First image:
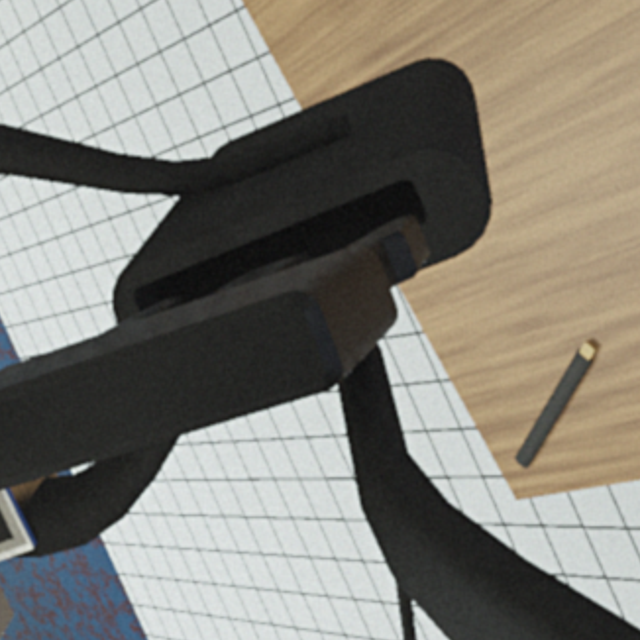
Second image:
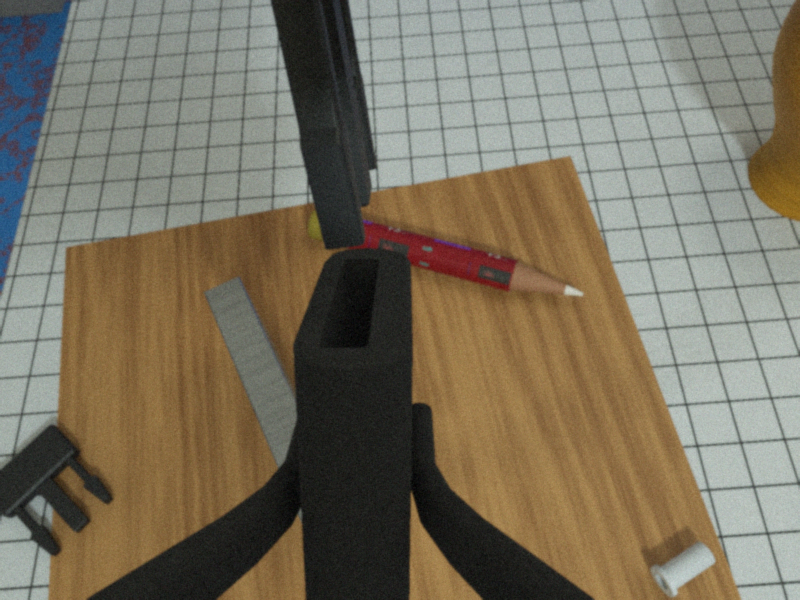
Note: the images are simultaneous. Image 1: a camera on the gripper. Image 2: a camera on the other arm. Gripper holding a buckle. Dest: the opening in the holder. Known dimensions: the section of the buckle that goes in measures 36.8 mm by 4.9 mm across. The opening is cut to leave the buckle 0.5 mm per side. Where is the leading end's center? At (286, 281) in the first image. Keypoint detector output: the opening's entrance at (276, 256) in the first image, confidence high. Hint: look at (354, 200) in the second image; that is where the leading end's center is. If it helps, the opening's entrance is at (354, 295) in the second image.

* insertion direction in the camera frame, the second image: [-0.01, 0.94, 0.34]
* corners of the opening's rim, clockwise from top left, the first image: (129, 290), (410, 176), (430, 221), (149, 332)
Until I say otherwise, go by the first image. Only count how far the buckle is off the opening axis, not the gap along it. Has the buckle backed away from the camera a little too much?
No
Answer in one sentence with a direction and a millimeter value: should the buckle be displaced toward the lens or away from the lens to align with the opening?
It should be displaced 2.0 mm away from the lens.
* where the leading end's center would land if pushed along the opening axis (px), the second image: (355, 289)
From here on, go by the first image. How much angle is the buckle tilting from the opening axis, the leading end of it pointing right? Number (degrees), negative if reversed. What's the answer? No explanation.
12
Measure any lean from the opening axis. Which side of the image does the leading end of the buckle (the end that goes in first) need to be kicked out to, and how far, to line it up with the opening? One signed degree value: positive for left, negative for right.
12°
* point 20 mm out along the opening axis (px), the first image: (255, 308)
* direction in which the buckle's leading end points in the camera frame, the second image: [0.14, 0.87, 0.47]
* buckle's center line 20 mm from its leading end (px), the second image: (326, 55)
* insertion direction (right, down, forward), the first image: [0.17, -0.19, 0.97]
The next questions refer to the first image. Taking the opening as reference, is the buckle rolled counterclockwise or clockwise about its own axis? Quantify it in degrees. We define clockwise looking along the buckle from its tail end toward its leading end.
clockwise, 1°
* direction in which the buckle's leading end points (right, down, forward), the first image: [0.36, -0.10, 0.93]
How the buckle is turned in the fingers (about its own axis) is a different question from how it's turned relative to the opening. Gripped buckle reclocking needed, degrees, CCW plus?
-22°
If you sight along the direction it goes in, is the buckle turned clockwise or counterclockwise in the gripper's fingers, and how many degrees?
Counterclockwise, 22 degrees
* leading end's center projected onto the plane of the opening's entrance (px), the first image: (298, 248)
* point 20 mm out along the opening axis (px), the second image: (351, 156)
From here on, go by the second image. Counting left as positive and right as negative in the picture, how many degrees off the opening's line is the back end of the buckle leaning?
9°
